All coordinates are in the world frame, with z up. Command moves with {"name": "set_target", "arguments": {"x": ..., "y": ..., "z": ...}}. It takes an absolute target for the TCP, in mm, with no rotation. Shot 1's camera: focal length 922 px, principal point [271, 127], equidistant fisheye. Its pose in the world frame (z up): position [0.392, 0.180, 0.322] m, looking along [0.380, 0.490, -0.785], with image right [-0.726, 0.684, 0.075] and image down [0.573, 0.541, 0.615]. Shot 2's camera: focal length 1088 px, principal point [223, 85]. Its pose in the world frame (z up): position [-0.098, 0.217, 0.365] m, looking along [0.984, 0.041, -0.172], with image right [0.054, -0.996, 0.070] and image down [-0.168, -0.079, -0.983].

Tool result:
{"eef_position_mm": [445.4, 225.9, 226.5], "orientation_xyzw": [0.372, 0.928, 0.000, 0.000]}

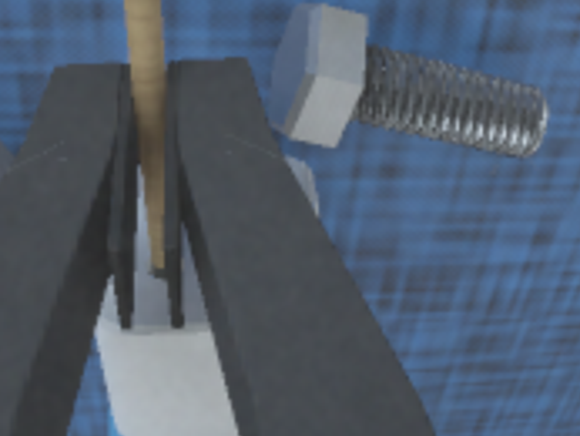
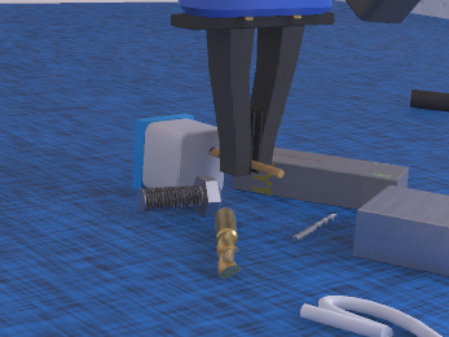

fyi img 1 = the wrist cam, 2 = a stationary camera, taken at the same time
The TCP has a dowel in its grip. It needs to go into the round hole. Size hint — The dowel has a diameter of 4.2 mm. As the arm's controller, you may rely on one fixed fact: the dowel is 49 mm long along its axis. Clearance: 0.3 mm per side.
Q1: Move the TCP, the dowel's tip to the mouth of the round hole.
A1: {"name": "set_target", "arguments": {"x": 446.5, "y": 226.8, "z": 226.4}}
